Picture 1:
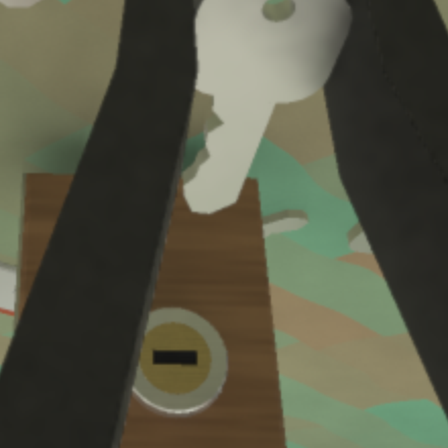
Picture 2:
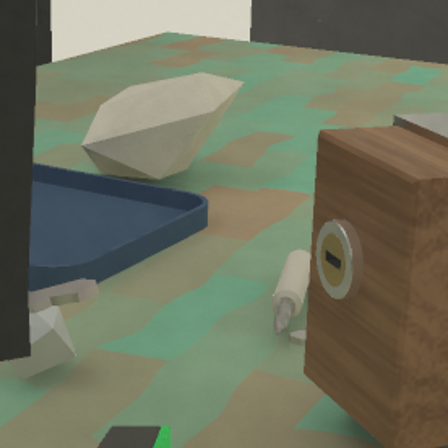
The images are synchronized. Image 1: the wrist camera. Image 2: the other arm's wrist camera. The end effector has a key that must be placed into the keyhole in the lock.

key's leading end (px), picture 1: (200, 205)
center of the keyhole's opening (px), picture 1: (174, 357)
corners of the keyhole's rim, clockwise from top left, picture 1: (152, 349), (197, 350), (197, 365), (152, 364)
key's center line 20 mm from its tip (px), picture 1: (236, 108)
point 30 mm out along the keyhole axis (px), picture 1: (189, 300)
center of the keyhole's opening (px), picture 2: (333, 260)
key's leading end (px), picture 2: (97, 286)
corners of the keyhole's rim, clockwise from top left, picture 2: (325, 249), (341, 260), (340, 270), (325, 260)
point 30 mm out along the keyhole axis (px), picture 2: (231, 270)
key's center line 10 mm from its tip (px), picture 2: (57, 297)
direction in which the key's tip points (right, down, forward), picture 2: [0.94, -0.26, 0.23]
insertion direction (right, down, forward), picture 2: [0.89, -0.11, 0.45]
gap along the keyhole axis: 66.5 mm
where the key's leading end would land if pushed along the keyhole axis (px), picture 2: (336, 261)
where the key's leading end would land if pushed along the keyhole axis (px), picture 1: (164, 359)
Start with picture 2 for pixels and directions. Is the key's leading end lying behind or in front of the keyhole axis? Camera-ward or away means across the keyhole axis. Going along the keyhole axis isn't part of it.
in front
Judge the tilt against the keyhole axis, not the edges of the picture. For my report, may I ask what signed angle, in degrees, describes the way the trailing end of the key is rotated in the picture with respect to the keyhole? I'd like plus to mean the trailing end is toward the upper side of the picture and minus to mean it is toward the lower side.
-9°
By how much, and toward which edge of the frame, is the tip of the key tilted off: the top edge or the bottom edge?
9° toward the top edge
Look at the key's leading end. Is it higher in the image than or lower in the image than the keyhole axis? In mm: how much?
0.4 mm lower
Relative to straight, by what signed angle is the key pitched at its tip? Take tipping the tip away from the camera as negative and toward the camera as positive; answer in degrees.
+13°
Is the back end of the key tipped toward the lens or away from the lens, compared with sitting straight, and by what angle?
Away from the lens, 13°
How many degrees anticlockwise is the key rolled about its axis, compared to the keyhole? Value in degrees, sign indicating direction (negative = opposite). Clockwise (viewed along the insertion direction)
0
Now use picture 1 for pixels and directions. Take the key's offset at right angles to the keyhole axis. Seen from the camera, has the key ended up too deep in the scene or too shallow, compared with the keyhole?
Too shallow
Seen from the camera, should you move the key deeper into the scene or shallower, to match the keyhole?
Deeper
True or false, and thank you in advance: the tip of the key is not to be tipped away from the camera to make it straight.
False
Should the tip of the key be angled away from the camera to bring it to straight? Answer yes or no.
yes
